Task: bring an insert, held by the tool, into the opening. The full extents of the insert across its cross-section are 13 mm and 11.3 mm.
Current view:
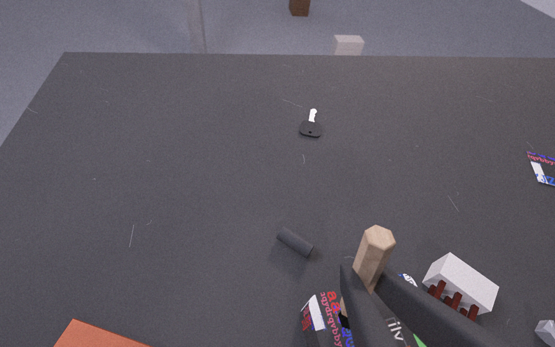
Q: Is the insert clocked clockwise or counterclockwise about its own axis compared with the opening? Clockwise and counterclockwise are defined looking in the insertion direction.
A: clockwise
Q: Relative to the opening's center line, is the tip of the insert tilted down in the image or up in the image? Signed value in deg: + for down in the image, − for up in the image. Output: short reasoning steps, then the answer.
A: Tip at (350, 308)
50 mm back along its center line: (369, 262)
If it were straight, that would be at (385, 284)
The difference has a component of 23.2 px up in the image
At about 2.31 px/mm, that's 23.2 / 2.31 = 10.0 mm
Its tail end leans asin(10.0 / 50) = 12° that way, so its tip points down in the image
Final answer: 12
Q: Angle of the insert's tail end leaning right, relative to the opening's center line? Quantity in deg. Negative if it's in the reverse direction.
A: -5
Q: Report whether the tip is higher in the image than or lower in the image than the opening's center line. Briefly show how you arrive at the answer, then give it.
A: Tip at (350, 308), opening at (348, 318)
Gap along the axis ≈ 7.9 mm
Pushed straight in, it lands at (346, 311)
Its miss has a component of 6.9 px up in the image
Scale that way ≈ 1.85 px/mm
Offset = 6.9 / 1.85 = 3.7 mm
Final answer: higher
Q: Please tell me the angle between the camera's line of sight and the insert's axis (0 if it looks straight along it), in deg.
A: 26
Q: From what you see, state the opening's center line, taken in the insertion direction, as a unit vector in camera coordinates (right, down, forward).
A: [-0.09, 0.62, 0.78]
